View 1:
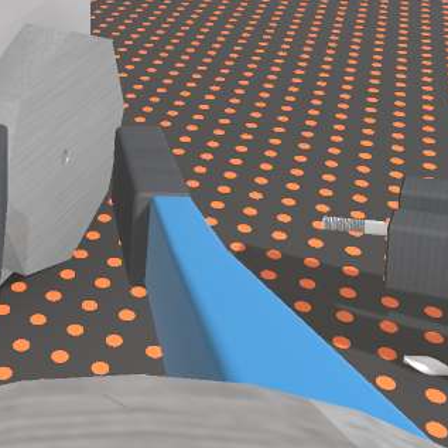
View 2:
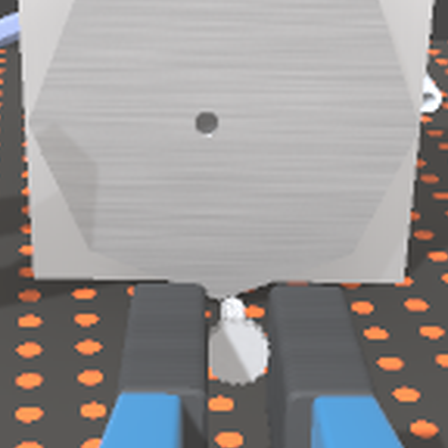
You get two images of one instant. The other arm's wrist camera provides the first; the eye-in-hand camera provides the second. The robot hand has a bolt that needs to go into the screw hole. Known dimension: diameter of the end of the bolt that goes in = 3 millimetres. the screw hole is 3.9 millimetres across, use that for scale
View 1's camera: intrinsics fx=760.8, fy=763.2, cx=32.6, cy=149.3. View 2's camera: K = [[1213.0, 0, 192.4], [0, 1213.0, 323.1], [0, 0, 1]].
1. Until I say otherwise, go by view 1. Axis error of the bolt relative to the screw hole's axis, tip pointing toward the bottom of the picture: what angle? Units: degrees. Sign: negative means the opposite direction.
+9

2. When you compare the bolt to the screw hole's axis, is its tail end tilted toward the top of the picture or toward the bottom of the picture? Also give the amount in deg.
Up, 9°

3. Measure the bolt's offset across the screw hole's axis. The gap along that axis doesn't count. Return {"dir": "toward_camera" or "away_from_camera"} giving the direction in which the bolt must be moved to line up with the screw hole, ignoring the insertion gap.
{"dir": "toward_camera"}

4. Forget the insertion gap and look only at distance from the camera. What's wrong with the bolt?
Too far from the camera.

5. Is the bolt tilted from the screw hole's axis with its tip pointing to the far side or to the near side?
Far side

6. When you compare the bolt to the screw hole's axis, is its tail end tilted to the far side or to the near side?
Near side
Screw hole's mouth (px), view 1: (64, 157)
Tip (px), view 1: (323, 222)
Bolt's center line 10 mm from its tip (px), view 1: (372, 227)
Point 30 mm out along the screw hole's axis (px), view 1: (176, 185)
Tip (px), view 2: (232, 308)
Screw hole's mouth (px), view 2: (206, 123)
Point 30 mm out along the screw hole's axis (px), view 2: (207, 192)
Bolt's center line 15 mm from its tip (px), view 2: (236, 348)
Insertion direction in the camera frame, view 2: [0.01, -0.48, 0.88]
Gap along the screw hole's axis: 63.4 mm
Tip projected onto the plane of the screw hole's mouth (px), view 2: (224, 132)
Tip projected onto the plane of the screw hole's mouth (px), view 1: (70, 157)

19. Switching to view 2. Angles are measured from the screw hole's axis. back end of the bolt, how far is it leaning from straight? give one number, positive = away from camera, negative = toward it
-11°

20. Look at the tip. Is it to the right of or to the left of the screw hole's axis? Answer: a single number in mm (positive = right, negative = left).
+2.9

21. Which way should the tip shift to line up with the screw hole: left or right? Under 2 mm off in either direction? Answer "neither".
Left
